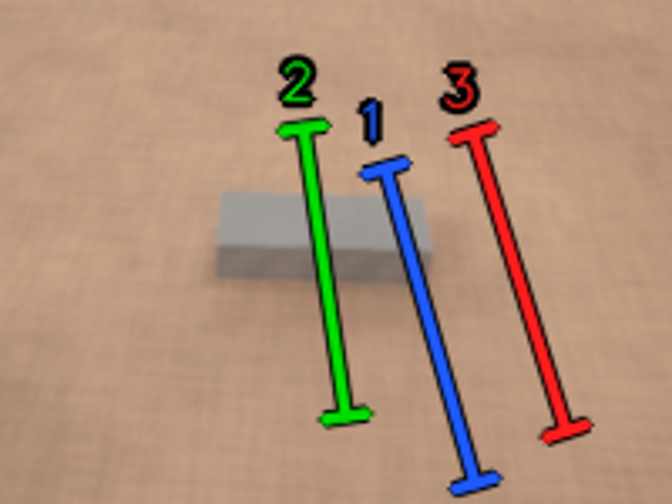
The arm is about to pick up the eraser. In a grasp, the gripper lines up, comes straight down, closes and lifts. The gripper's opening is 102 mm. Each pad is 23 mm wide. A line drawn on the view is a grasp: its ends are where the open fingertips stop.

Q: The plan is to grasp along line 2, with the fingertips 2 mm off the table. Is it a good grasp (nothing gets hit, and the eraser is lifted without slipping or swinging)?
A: Yes
